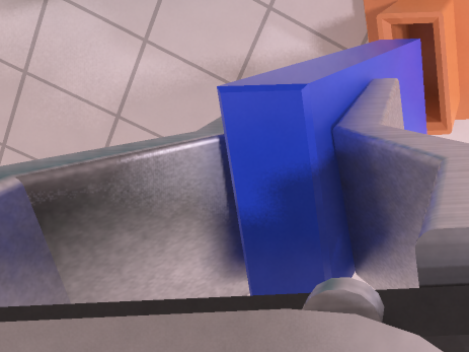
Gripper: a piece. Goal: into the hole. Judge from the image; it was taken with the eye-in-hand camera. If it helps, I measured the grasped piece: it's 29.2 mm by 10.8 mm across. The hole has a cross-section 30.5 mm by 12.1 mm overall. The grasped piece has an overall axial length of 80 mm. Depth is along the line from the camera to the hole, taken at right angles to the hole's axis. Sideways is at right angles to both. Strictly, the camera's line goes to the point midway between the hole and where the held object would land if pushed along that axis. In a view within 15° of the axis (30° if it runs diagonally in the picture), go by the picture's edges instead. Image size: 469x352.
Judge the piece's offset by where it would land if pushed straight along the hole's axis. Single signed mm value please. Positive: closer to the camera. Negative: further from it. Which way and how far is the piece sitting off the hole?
-1.4
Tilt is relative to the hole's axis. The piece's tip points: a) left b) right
b
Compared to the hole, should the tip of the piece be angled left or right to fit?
Left.
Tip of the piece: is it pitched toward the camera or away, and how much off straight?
Away, 6°
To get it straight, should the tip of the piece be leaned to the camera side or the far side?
Lean it 6° to the camera side.
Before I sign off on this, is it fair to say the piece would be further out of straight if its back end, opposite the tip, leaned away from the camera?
No
